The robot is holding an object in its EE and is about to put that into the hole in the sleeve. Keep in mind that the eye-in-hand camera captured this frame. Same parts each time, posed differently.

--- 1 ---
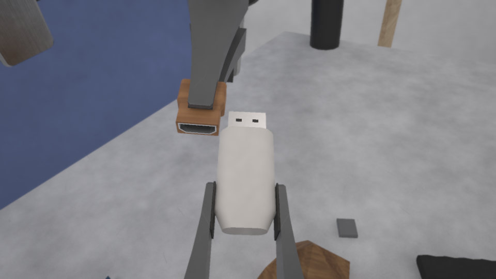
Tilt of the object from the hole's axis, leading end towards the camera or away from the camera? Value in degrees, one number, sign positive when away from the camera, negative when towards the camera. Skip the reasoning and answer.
-1
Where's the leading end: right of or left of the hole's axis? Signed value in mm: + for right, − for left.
19
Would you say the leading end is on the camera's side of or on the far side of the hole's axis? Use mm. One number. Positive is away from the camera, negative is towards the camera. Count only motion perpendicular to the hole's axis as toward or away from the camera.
-14
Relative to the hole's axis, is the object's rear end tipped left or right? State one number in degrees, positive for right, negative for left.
2
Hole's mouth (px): (197, 128)
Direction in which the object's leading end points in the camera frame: [0.01, -0.83, 0.56]

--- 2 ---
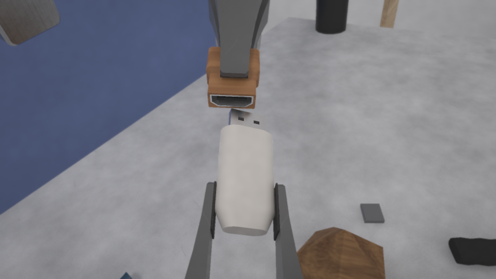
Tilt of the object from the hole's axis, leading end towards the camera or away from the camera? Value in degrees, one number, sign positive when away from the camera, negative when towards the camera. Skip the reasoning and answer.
0
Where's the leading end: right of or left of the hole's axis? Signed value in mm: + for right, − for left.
6
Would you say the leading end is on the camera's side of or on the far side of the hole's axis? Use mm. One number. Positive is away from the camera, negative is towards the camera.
7
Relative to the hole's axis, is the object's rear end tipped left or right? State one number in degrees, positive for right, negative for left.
0
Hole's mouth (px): (231, 101)
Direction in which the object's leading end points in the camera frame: [0.01, -0.83, 0.56]

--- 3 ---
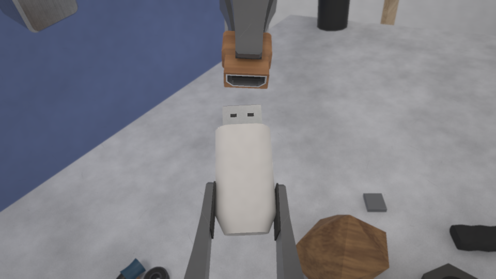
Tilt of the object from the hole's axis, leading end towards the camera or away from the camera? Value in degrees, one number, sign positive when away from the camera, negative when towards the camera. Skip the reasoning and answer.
-10
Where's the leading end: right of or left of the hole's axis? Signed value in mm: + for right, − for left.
-1
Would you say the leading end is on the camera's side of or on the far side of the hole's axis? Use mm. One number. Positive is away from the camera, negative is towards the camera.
1
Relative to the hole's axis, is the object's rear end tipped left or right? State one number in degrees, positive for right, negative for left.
3
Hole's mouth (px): (246, 80)
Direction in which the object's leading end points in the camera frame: [-0.04, -0.91, 0.40]

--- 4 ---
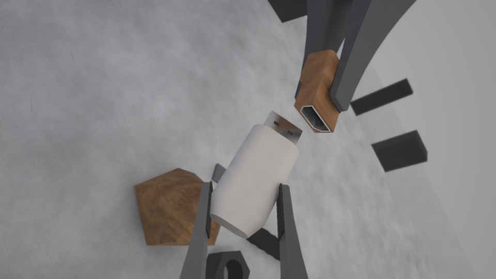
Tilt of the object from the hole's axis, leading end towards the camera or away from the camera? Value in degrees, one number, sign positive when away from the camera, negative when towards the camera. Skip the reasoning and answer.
8
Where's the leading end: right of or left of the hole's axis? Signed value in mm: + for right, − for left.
-10
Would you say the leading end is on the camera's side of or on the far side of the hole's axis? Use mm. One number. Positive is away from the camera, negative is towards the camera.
7
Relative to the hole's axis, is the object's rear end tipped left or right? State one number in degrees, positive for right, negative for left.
-6
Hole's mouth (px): (314, 119)
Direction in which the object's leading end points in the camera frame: [0.45, -0.73, 0.51]

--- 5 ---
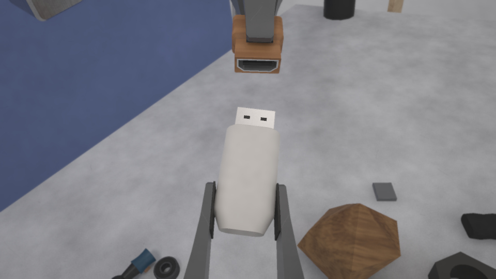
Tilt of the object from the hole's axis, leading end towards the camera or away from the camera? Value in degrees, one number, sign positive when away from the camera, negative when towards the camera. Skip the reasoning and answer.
-3
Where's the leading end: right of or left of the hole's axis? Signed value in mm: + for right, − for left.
-1
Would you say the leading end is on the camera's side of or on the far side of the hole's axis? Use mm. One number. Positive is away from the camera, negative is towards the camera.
8
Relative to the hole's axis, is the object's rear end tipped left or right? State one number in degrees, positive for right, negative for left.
-6
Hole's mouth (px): (257, 65)
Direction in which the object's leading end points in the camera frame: [0.11, -0.87, 0.48]
